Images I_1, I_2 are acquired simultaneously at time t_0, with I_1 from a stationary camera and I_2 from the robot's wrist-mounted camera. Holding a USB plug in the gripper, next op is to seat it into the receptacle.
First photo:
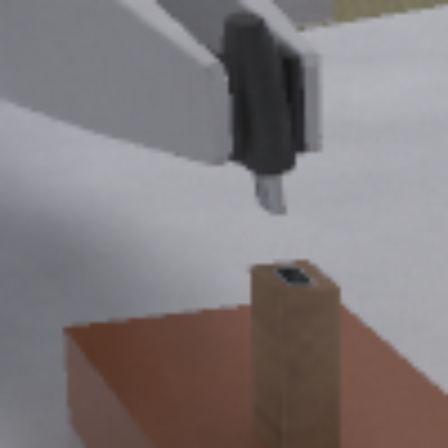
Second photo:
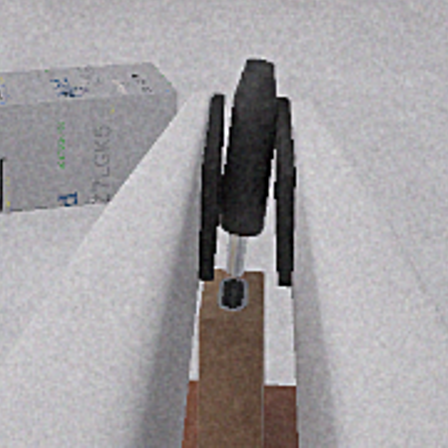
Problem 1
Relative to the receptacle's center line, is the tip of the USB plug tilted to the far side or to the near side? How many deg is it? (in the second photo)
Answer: 0°
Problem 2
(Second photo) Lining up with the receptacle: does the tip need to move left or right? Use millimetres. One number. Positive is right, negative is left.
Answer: -0.3
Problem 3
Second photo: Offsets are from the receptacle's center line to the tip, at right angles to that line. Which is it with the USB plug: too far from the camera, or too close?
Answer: Too close to the camera, 8.3 mm.
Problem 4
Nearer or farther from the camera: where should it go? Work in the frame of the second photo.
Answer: farther
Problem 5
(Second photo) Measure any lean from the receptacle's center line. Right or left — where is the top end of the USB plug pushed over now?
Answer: It is pushed over to the right.
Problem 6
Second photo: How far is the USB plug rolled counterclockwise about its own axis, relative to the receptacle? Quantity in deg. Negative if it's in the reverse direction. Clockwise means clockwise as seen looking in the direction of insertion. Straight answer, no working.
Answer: 1
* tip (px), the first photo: [271, 208]
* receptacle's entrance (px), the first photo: [294, 276]
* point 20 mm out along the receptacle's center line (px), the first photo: [292, 145]
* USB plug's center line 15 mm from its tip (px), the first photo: [258, 112]
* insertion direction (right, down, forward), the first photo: [0.02, 0.91, 0.42]
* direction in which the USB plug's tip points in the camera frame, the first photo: [0.14, 0.88, 0.46]
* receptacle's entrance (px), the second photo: [233, 293]
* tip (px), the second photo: [234, 264]
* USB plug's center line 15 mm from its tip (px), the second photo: [248, 162]
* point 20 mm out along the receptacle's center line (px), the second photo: [233, 164]
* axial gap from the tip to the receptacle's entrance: 8.5 mm
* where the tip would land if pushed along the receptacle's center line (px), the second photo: [234, 322]
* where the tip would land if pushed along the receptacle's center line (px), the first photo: [272, 262]
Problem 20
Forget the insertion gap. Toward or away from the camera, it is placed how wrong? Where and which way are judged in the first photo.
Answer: Too far away from the camera
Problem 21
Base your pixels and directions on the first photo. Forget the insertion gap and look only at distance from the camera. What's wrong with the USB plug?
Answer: Too far from the camera.
